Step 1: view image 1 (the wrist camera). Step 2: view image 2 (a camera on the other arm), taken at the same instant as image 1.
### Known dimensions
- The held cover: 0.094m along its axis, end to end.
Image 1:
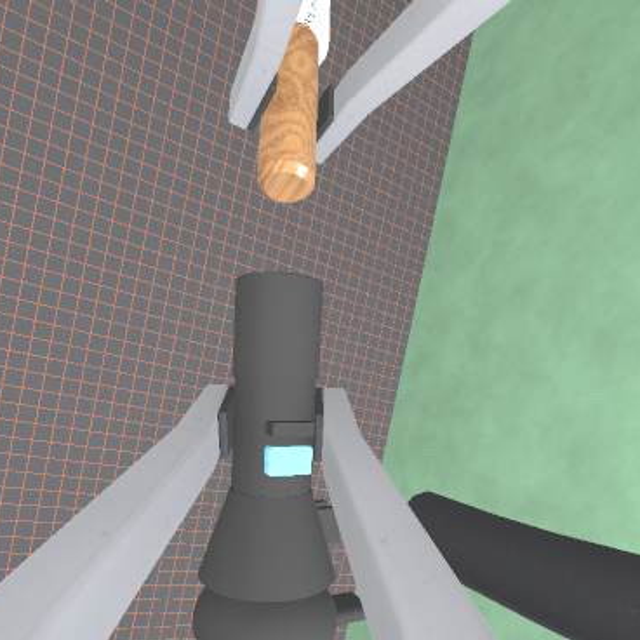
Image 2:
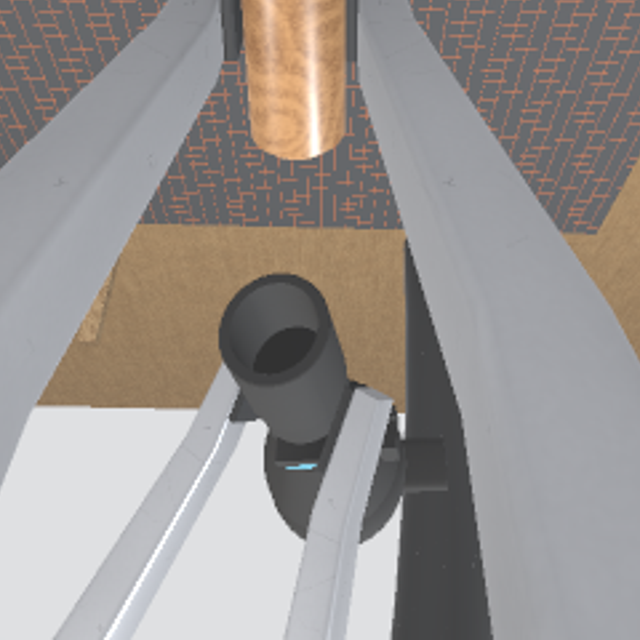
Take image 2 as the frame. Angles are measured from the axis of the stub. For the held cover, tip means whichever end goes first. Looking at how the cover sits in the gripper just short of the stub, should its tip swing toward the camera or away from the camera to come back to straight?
Its tip should swing 15° away from the camera.

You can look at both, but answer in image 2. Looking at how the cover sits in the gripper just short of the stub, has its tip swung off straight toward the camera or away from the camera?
Its tip has swung 15° toward the camera.

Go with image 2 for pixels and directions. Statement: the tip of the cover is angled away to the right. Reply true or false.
false

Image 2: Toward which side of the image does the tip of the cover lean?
Left

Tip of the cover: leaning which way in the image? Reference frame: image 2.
Left

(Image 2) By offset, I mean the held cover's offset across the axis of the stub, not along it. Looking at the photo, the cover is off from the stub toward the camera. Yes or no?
Yes

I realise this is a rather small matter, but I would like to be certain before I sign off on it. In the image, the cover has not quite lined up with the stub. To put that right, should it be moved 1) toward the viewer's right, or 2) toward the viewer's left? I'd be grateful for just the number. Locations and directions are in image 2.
1
